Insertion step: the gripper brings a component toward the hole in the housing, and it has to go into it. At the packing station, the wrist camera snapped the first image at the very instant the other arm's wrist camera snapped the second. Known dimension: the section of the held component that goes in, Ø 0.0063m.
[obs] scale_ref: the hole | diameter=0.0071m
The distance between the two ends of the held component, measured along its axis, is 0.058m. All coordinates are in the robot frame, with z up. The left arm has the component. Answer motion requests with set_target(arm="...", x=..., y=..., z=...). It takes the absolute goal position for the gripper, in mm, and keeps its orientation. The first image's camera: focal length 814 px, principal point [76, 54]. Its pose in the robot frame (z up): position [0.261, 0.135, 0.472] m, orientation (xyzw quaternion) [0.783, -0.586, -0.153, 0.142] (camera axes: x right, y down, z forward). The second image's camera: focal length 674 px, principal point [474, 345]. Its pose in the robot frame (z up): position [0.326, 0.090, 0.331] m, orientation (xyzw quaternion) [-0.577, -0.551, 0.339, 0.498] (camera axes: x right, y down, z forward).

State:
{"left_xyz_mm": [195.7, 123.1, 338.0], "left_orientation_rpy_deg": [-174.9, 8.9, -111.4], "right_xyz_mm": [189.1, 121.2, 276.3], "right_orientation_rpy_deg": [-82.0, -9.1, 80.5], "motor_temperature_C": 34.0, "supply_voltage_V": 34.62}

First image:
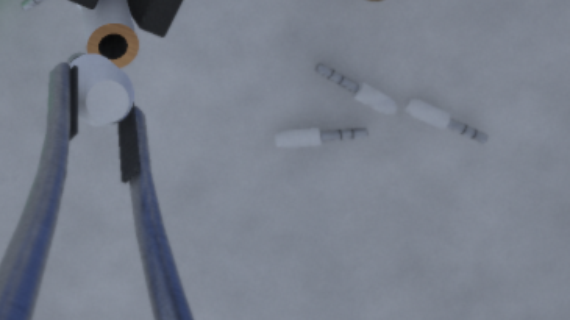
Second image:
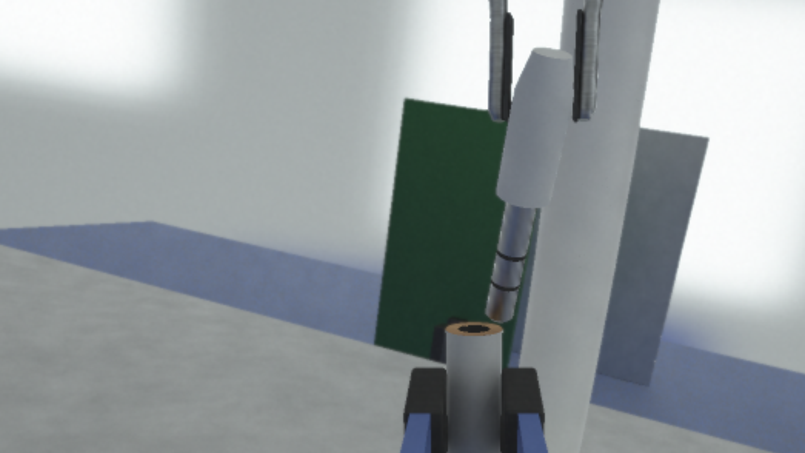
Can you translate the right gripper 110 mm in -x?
set_target(arm="right", x=79.1, y=121.2, z=276.3)

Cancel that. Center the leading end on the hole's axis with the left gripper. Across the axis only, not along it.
set_target(arm="left", x=202.0, y=116.4, z=337.2)
